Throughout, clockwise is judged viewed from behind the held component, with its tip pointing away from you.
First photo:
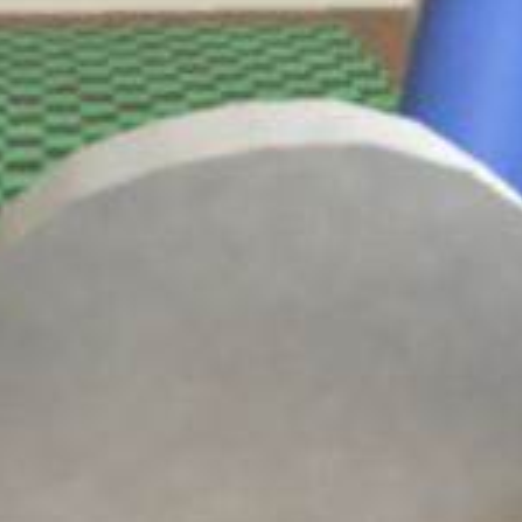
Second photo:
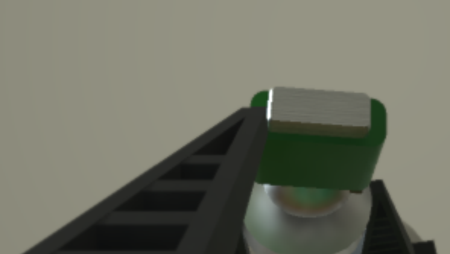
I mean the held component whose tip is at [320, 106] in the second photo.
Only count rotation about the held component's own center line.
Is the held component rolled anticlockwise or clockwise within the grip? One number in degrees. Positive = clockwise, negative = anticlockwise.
-10.9
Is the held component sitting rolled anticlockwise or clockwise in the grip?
Anticlockwise
